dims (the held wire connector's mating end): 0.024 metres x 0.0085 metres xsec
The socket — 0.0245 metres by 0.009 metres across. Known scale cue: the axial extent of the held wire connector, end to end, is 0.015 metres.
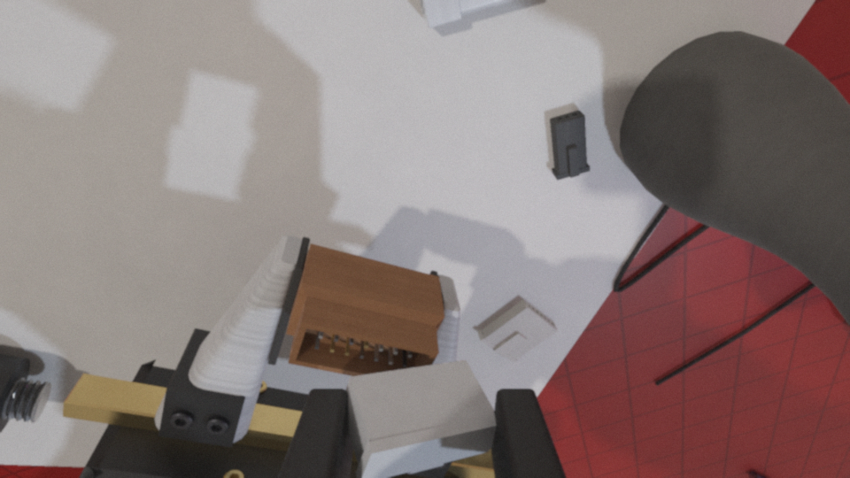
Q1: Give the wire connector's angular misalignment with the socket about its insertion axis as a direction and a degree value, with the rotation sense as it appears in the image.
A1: anticlockwise 5 deg

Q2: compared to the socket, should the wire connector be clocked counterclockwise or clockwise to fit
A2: clockwise

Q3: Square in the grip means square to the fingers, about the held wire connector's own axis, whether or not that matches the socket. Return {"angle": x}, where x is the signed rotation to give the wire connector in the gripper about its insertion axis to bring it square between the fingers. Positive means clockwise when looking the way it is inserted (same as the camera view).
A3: {"angle": -17}

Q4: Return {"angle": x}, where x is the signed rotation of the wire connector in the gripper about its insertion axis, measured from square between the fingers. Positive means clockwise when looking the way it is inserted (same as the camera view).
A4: {"angle": 17}

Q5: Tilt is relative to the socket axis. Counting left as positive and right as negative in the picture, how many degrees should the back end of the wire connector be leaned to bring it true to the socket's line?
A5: 19°

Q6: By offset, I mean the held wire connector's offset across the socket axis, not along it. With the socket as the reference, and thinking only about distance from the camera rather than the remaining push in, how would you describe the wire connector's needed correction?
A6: Closer to the camera

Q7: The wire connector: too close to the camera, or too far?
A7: Too far

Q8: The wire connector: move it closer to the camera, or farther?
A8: Closer

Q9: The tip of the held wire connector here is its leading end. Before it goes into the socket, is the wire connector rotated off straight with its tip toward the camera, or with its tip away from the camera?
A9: It's rotated with its tip toward the camera.

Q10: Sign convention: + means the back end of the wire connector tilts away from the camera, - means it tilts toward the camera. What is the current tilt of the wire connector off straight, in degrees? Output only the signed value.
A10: +5

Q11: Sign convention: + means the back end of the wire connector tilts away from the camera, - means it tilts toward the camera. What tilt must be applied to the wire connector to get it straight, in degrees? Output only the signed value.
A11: -5

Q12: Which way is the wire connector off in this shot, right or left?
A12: It's off to the right.

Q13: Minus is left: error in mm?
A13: 7.9 mm

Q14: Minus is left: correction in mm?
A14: -7.9 mm
